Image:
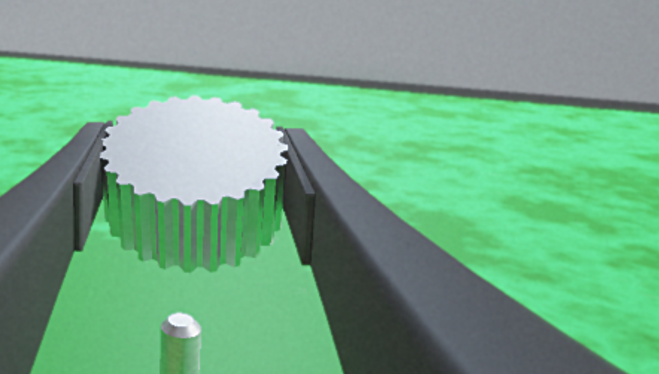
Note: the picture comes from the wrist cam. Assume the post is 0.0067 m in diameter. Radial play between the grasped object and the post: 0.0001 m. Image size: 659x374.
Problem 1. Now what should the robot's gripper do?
Swing the grasped object's tail end 20 deg farther from the camera, pivoting on its leading end. Move the grasped object 1 mm left and 13 mm closer to the camera. Then push it straight on.
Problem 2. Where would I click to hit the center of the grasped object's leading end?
(191, 209)
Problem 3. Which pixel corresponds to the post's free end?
(180, 320)
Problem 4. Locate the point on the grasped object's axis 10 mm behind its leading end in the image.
(191, 164)
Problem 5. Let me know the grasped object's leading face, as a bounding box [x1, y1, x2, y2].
[111, 161, 274, 267]
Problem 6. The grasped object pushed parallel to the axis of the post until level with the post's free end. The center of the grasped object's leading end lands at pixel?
(189, 284)
